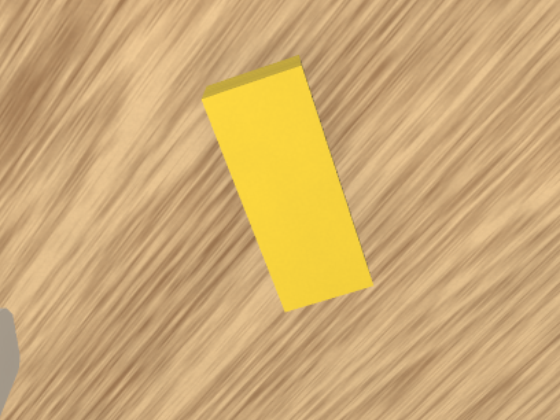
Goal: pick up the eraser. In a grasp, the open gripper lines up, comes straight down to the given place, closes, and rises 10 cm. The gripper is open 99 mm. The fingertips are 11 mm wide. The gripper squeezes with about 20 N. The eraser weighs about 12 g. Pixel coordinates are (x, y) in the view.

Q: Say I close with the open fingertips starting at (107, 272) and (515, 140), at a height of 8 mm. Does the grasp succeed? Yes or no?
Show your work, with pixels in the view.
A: Way in: clear.
The fingers overlap it by 4 mm from their tips.
Width at the pads: 21 mm
Once gripped, the pads press on it head-on.
Weight: about 12 g
Center of mass: (291, 187), 5 mm horizontally from the middle of where it's gripped
The pads can hold that.
Answer: Yes
